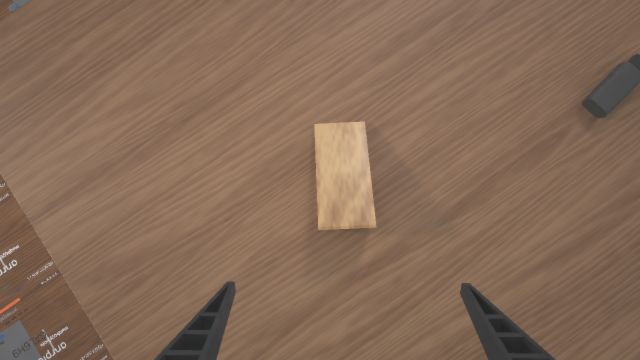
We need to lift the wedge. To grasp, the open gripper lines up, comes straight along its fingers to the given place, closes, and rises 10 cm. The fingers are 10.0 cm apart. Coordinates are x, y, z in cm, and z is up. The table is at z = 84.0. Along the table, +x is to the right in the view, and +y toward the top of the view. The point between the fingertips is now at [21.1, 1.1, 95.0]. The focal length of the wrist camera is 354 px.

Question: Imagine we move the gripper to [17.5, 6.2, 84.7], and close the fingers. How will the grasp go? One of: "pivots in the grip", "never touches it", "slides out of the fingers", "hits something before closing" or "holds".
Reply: hits something before closing
